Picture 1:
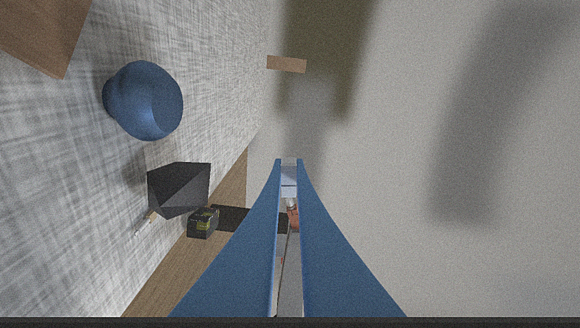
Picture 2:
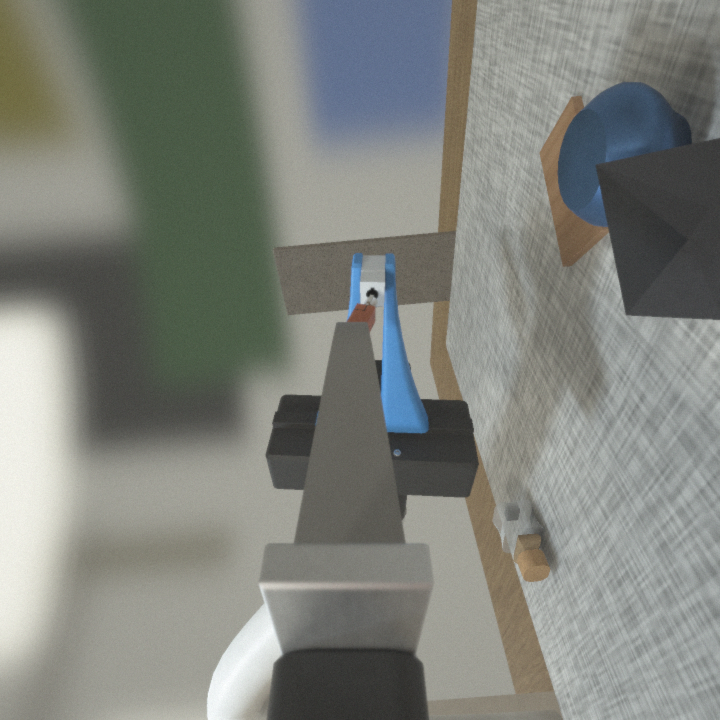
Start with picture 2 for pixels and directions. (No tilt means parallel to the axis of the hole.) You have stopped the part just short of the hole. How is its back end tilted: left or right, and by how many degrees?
Left, 14.8°
